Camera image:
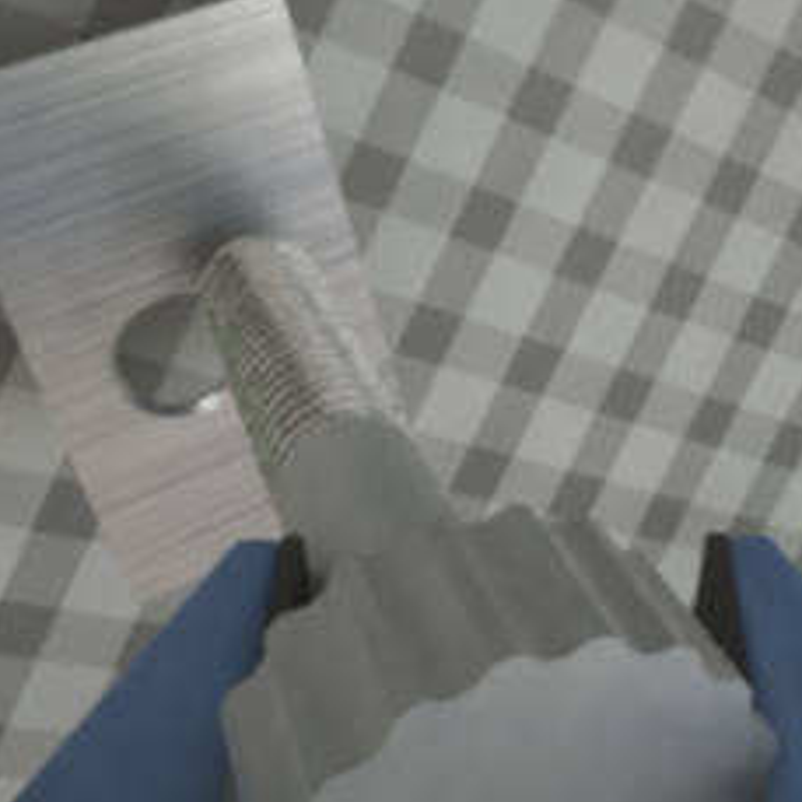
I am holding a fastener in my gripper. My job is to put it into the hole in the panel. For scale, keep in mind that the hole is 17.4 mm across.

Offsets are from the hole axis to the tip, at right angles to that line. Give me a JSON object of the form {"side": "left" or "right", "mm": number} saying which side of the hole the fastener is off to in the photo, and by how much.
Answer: {"side": "right", "mm": 13.2}

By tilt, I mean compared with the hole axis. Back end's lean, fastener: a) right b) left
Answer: b

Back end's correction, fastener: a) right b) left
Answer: a

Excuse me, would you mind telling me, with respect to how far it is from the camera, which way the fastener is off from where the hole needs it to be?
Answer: Too near the camera

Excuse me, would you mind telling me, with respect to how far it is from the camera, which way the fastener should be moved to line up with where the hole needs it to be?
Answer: Farther from the camera

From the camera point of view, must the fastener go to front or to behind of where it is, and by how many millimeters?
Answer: To behind, 8.0 mm
